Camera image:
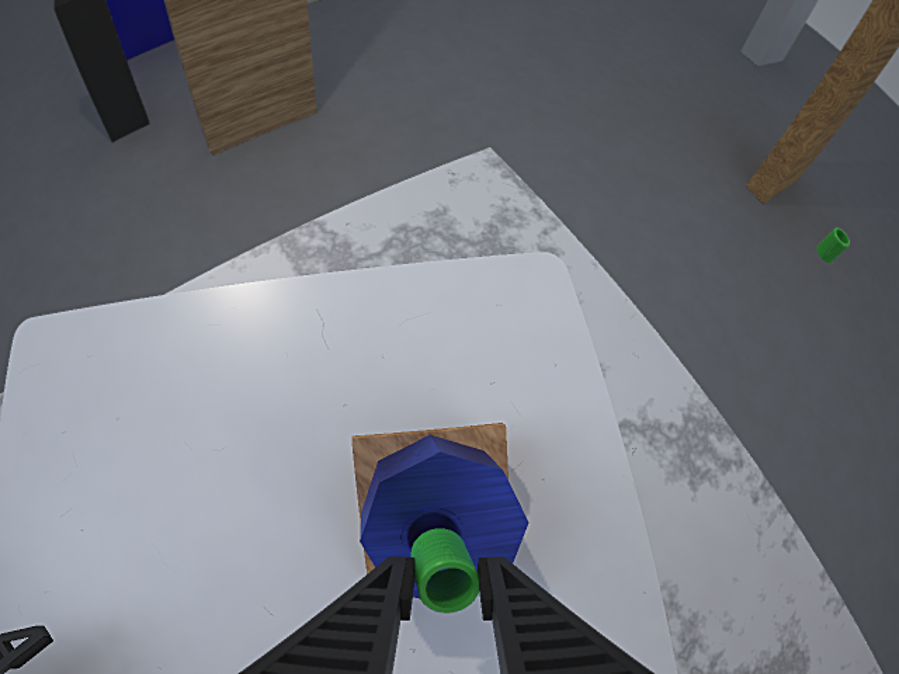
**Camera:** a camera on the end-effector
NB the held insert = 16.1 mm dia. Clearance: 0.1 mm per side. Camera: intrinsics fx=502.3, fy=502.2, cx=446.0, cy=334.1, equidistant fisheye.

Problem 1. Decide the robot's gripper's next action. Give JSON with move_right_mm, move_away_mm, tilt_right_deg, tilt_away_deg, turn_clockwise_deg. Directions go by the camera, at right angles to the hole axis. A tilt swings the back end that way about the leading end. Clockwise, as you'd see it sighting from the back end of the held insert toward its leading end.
{"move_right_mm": 0.0, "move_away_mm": 0.0, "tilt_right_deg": 0, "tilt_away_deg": 0, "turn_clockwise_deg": 0}
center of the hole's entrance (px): (433, 538)
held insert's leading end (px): (438, 553)
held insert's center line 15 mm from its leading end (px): (445, 576)
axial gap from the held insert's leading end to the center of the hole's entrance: 11.3 mm
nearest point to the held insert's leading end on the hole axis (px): (438, 553)
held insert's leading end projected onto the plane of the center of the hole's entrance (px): (433, 538)
